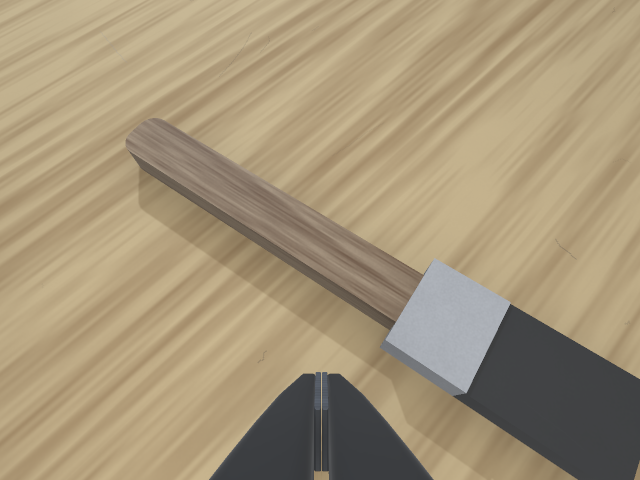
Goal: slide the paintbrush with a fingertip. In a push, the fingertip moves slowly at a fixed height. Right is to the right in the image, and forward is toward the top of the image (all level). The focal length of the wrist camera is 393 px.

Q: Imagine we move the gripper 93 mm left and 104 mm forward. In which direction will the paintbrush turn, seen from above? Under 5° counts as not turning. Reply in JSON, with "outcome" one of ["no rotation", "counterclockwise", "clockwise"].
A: {"outcome": "no rotation"}

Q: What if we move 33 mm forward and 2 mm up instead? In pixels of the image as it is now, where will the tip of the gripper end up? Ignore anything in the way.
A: (321, 287)

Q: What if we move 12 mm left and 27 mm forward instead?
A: (282, 306)

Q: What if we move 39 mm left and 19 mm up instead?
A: (164, 393)

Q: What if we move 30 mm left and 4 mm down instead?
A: (219, 398)
